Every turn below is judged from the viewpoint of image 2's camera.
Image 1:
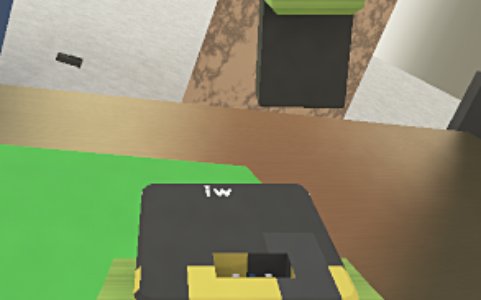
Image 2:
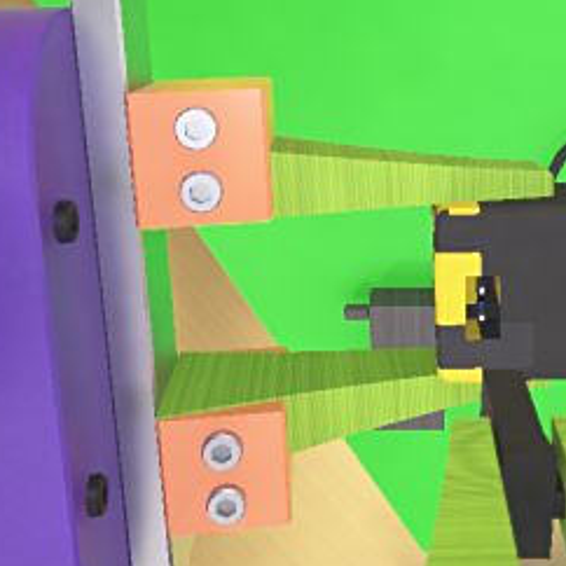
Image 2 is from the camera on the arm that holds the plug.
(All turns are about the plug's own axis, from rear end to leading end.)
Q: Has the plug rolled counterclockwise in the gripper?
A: no
